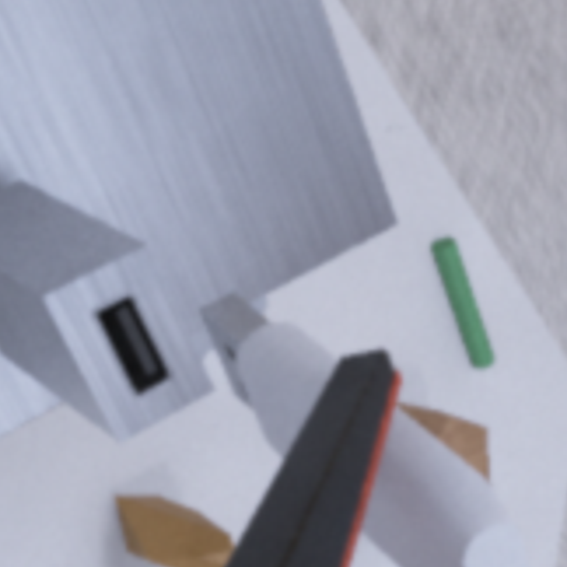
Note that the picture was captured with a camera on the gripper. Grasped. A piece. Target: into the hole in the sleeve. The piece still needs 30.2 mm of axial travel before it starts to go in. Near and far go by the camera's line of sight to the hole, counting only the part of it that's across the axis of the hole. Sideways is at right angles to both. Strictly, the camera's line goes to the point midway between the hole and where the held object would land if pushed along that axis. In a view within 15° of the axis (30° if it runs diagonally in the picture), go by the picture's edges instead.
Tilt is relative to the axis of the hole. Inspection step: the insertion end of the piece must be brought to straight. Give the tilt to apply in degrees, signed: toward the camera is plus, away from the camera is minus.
-3.3°
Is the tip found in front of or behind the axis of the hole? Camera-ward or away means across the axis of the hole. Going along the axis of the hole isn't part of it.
In front
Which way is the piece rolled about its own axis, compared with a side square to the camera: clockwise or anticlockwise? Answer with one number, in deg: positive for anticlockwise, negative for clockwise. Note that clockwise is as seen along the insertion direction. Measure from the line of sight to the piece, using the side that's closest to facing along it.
-23.3
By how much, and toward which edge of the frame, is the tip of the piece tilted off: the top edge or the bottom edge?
6.8° toward the top edge
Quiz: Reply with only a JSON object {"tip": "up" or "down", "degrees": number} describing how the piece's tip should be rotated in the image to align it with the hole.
{"tip": "down", "degrees": 6.8}
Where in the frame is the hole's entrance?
(133, 346)
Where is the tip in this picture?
(234, 343)
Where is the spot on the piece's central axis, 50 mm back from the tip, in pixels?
(476, 555)
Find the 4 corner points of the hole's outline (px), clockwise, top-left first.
(93, 312), (130, 293), (171, 377), (136, 396)
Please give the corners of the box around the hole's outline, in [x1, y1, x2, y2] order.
[93, 293, 171, 396]
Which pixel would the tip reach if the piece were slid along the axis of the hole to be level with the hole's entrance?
(122, 280)
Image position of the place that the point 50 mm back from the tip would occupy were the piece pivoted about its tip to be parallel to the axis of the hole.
(492, 490)
